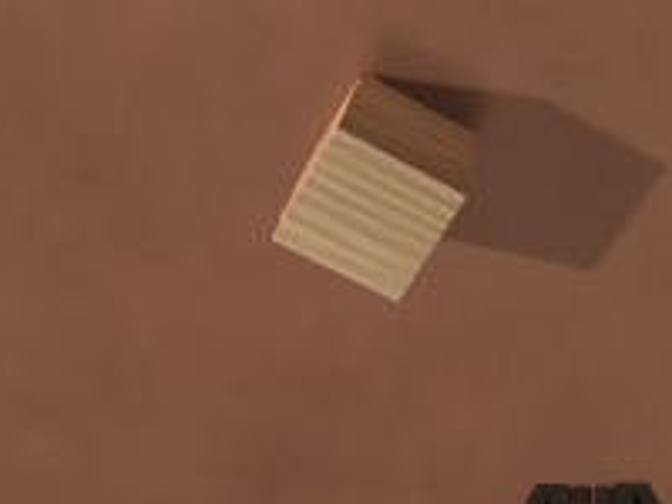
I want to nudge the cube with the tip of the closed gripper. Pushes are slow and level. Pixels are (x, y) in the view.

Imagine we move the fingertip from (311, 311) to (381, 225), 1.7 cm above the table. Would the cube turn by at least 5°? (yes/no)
yes

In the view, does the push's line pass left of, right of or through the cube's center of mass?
Right of it

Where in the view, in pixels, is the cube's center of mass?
(379, 184)

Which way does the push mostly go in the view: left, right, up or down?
up
